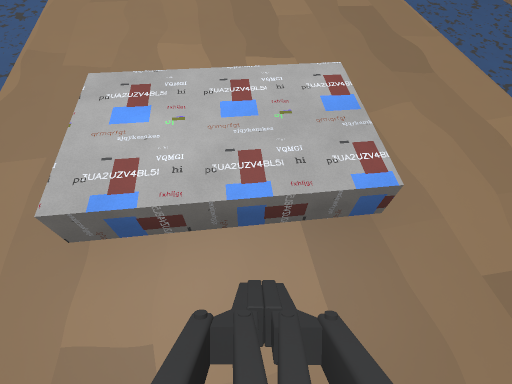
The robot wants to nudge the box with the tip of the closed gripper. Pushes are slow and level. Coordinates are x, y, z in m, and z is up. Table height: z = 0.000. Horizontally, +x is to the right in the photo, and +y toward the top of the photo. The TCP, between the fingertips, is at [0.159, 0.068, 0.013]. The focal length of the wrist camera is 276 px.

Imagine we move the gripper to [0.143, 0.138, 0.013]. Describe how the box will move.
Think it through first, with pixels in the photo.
The push goes from [261, 295] to [234, 180].
In the photo, it goes mostly up.
The center of mass is at [225, 138].
The push's line passes through the center of mass.
Pushing up, through the center of mass, slides it with almost no turn.
Answer: It slides along with almost no turn.

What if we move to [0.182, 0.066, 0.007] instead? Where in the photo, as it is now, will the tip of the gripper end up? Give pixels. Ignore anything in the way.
[305, 301]

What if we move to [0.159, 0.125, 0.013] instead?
[260, 197]

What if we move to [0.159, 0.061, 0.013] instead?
[261, 310]
